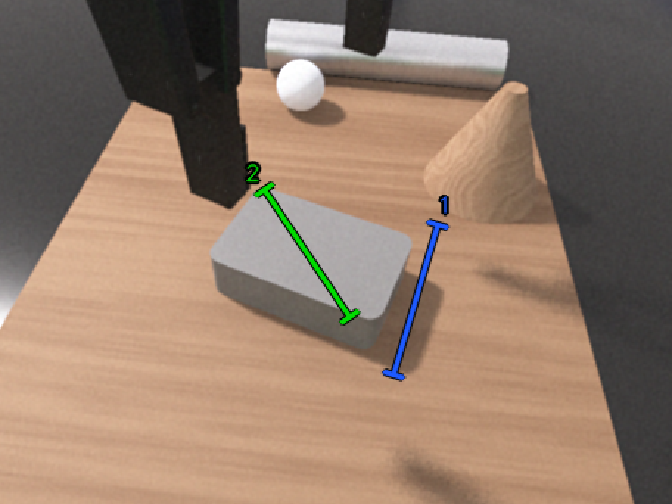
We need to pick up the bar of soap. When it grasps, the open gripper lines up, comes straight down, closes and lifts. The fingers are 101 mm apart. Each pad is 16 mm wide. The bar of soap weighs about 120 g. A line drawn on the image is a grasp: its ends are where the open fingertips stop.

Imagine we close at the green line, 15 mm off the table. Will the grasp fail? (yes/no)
yes
